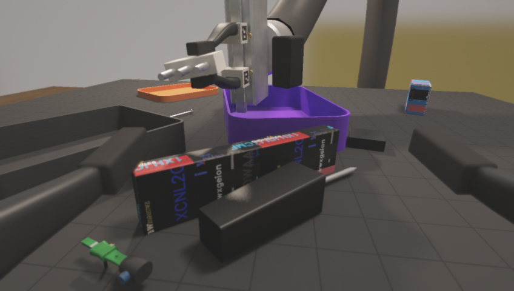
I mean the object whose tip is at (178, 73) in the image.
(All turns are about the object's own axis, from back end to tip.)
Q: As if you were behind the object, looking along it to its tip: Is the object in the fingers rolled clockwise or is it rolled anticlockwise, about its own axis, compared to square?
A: Clockwise

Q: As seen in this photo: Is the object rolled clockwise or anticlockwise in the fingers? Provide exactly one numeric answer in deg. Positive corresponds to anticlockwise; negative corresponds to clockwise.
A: 9.6

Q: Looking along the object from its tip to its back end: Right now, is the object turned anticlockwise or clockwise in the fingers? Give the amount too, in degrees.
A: Anticlockwise, 9.6°

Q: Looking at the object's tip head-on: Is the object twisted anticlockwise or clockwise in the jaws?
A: Anticlockwise
